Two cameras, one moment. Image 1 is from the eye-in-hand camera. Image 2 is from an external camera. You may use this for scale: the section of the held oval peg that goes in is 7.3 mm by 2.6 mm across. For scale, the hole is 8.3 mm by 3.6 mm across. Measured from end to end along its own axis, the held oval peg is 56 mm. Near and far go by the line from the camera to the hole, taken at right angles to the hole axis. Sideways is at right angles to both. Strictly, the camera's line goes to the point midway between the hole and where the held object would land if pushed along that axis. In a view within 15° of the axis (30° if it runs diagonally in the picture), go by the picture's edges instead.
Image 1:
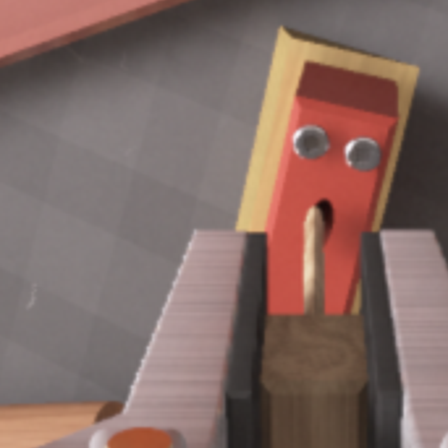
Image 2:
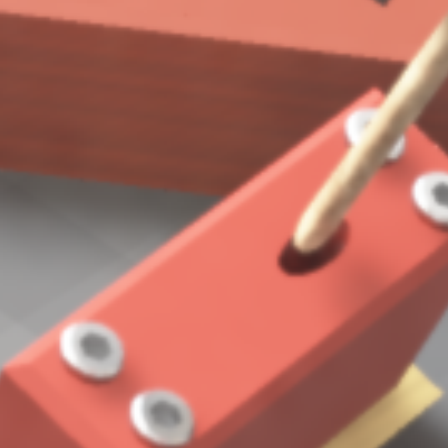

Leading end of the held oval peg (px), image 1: (314, 230)
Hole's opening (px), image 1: (319, 225)
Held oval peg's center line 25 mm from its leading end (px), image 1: (314, 303)
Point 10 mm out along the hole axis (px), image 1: (316, 250)
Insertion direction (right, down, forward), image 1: [0.05, -0.24, 0.97]
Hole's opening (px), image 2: (314, 246)
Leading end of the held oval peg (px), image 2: (319, 223)
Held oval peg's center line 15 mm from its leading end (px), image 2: (396, 115)
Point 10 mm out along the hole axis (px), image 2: (360, 170)
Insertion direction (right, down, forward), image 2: [-0.35, 0.55, 0.76]
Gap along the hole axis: 2.4 mm
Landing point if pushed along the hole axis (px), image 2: (308, 240)
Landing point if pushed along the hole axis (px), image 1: (315, 225)

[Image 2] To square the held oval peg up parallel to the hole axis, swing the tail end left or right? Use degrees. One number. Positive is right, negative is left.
-3

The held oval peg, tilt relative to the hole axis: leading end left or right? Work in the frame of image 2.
Left

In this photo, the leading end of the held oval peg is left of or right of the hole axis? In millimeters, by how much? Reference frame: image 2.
0.6 mm left

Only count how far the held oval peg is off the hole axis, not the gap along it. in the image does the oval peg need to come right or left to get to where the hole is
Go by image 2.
right

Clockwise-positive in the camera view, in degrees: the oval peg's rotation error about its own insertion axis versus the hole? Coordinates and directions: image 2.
-12°

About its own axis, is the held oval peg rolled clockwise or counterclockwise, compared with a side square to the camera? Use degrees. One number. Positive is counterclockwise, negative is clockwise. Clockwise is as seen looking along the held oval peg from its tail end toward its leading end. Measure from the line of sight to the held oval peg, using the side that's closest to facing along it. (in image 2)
0
